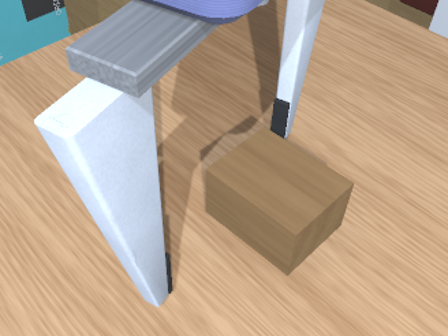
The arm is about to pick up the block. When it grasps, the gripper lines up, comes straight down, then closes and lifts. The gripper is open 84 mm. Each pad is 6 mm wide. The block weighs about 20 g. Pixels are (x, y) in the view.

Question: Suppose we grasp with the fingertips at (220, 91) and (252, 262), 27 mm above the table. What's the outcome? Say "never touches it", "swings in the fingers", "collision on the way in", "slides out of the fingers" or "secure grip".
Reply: never touches it
